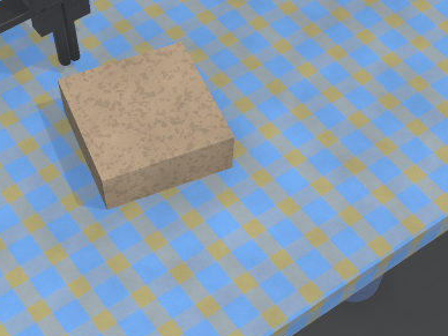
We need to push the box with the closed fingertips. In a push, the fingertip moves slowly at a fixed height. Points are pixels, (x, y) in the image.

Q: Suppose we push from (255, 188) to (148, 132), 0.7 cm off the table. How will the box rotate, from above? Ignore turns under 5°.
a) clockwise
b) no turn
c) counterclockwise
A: c
